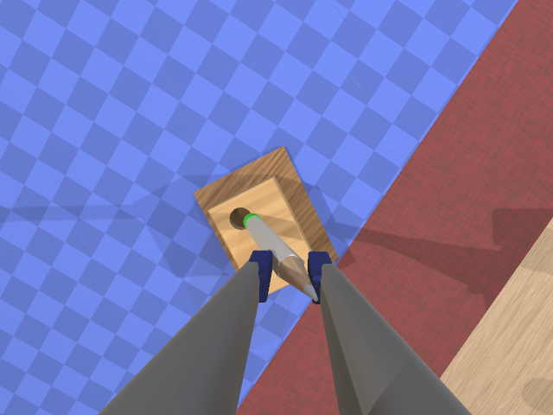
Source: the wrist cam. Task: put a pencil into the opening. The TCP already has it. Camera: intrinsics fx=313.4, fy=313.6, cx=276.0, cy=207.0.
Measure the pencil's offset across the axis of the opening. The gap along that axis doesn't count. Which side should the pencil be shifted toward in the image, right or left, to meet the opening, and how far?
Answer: Left, 6 mm
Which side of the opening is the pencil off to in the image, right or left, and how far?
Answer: Right, 6 mm
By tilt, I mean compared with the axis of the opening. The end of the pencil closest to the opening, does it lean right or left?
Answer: It leans left.
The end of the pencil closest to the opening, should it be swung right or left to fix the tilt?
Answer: It should be swung right.
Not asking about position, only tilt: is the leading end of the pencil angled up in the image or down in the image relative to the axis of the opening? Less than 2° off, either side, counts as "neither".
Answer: neither
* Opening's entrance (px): (240, 218)
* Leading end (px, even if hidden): (251, 221)
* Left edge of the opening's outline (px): (229, 218)
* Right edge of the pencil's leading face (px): (258, 220)
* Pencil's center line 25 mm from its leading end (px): (260, 231)
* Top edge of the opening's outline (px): (240, 207)
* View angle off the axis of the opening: 12°
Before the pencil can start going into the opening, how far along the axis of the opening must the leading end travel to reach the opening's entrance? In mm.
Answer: Hard to tell when looking along the axis: about 0 to 5 mm. A side view would help.
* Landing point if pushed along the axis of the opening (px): (251, 220)
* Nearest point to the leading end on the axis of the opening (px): (240, 219)
